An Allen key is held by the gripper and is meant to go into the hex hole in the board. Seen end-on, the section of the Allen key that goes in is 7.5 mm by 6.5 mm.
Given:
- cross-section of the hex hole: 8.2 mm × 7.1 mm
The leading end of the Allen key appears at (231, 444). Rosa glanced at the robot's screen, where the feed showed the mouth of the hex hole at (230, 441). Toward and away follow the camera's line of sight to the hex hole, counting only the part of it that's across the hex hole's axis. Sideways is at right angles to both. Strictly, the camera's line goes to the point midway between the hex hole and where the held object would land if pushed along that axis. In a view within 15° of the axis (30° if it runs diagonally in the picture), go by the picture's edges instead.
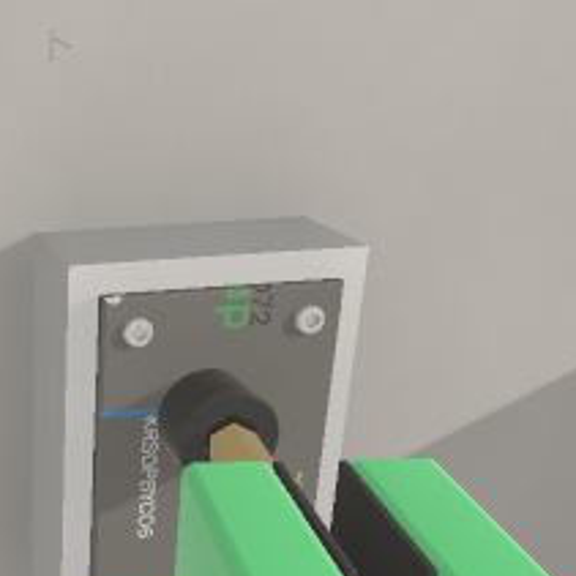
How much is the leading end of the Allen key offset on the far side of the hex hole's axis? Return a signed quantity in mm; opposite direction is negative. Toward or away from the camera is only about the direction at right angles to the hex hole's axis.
0.2

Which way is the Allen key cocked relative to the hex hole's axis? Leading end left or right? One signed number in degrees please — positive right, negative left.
6

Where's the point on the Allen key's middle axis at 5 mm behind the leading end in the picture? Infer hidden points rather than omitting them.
(240, 458)

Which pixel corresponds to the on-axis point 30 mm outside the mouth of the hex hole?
(327, 539)

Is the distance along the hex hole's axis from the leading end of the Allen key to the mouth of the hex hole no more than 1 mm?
yes

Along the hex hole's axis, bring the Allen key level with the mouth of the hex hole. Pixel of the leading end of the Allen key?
(230, 443)
